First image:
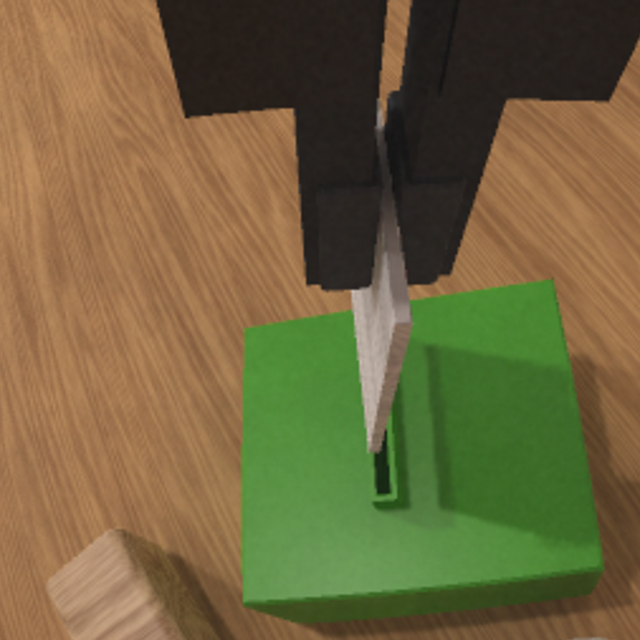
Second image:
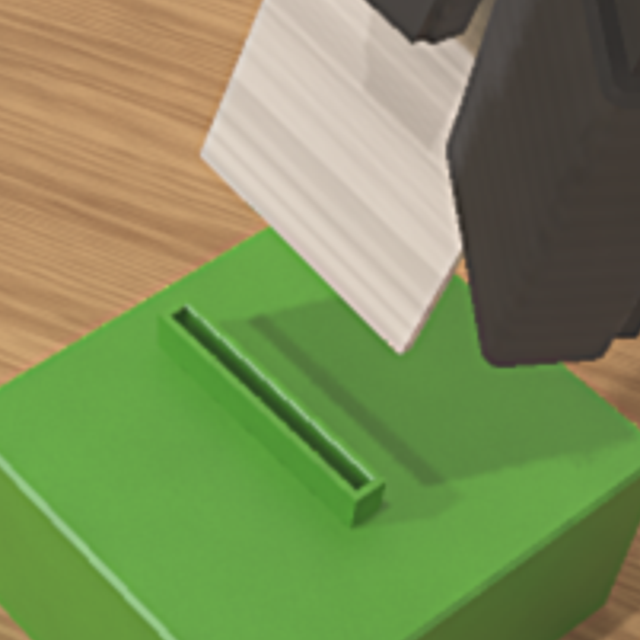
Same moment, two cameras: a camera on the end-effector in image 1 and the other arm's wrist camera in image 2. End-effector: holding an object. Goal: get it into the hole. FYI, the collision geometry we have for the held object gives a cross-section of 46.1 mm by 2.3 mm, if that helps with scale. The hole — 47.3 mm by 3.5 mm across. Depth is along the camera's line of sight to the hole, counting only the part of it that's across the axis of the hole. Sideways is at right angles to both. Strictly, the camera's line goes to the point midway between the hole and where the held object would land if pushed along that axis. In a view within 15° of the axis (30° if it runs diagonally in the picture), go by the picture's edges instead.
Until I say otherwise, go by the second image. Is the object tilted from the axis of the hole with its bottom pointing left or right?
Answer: Left
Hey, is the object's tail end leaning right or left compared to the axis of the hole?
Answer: Right
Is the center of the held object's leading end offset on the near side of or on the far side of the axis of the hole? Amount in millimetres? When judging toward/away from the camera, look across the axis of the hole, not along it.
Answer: Far side, 2.4 mm
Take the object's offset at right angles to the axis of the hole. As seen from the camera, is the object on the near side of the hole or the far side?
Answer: far
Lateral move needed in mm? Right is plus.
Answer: -2.3 mm
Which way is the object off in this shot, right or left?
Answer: It's off to the right.
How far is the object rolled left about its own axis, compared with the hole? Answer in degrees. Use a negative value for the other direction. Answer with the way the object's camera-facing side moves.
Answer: -2
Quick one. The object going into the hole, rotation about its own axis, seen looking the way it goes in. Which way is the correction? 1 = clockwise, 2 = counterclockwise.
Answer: 1
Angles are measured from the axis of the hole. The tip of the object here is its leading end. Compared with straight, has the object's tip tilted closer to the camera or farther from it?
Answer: Closer to the camera.
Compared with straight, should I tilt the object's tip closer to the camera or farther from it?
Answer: Farther from the camera.
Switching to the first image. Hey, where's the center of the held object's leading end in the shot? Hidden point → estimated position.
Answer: (362, 349)
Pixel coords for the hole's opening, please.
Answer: (377, 406)
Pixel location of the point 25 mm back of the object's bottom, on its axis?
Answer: (367, 299)
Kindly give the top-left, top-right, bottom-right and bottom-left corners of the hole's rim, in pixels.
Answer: (366, 327), (379, 324), (390, 493), (376, 495)
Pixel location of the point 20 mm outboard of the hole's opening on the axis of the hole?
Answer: (359, 373)
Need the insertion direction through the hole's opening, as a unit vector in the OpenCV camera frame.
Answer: [0.22, 0.39, 0.90]
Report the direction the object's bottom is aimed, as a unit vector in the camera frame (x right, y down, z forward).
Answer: [-0.05, 0.30, 0.95]
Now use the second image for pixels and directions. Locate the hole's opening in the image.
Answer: (269, 395)
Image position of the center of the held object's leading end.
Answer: (302, 251)
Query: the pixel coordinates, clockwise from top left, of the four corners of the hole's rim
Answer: (170, 315), (186, 305), (372, 479), (356, 490)
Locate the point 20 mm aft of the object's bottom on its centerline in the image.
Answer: (352, 149)
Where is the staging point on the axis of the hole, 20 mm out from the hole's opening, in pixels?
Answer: (279, 312)
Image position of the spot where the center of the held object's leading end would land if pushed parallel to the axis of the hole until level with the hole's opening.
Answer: (284, 385)
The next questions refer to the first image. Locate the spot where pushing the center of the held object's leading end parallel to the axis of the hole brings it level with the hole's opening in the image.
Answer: (390, 404)
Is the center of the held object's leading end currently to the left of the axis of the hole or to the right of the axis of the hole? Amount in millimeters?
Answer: Right, 3.1 mm
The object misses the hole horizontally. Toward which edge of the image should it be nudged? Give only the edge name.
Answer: left
